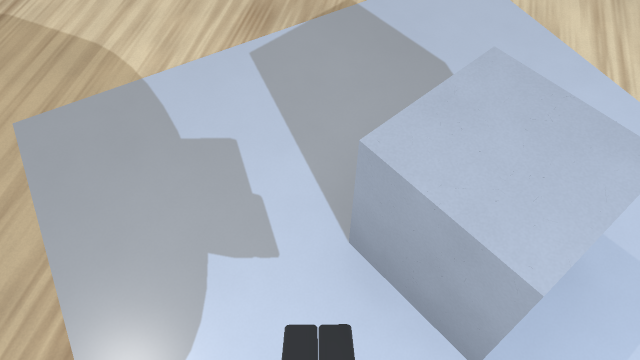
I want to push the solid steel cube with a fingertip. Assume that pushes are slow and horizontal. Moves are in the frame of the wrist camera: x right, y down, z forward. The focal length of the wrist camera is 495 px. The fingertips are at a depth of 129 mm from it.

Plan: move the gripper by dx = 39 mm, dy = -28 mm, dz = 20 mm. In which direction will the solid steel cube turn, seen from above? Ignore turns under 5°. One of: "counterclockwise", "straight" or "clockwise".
straight
